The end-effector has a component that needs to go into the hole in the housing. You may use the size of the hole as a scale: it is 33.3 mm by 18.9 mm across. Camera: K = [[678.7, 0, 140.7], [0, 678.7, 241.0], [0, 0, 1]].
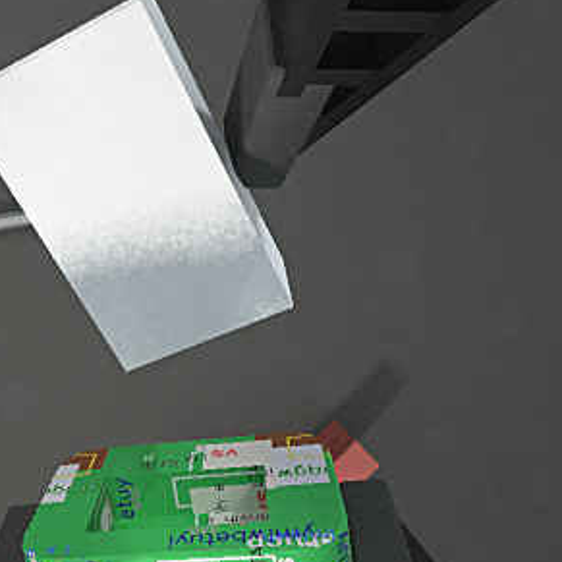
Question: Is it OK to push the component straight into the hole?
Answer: Not yet. Swing the component's tail end 19 degrees to the right and 12 degrees away from the viewer, pivoting on its tip. Shift the component 1.1 cm to the left and 0.1 cm away from the viewer. Then slide it straight in.
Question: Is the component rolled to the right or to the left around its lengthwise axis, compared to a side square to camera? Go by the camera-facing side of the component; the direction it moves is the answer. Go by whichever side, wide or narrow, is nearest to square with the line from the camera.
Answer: left
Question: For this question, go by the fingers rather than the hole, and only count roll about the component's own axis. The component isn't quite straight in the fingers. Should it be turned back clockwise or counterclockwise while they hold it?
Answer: It should be turned back counterclockwise, 9 degrees.
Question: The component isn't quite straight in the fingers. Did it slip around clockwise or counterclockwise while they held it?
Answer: It slipped around clockwise, 9 degrees.
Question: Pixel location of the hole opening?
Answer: [179, 497]
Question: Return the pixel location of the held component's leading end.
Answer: [206, 314]
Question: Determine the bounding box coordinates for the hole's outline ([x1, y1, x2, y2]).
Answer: [85, 464, 268, 532]
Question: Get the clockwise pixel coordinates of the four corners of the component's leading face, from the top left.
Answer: [135, 320], [283, 260], [293, 306], [126, 371]
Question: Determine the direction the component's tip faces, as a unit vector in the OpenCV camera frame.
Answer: [0.47, 0.81, 0.34]
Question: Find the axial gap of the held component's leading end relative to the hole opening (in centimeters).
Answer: 3.6 cm
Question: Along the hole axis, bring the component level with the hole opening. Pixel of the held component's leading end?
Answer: [234, 492]
